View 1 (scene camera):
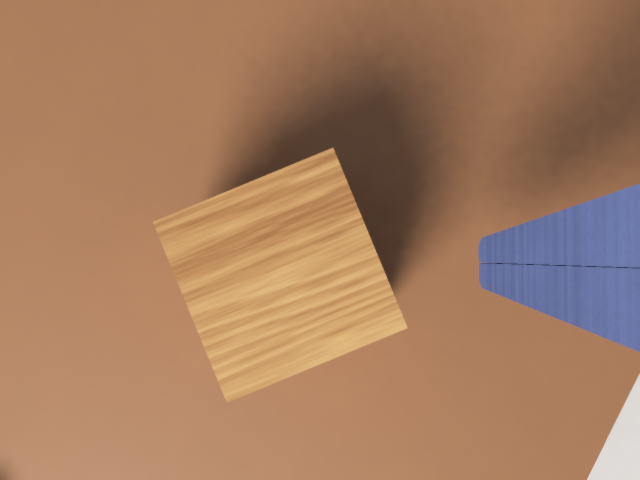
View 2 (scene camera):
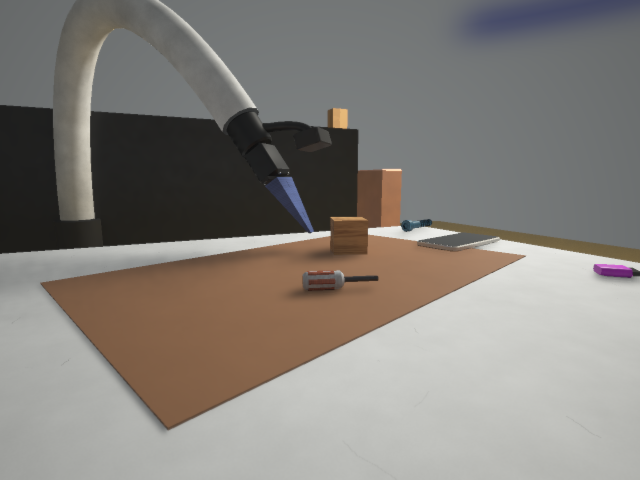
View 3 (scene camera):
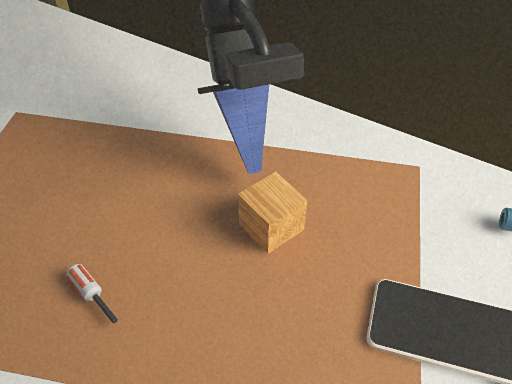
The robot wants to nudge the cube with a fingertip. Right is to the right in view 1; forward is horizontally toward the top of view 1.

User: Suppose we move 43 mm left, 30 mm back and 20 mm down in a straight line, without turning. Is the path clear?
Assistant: No.
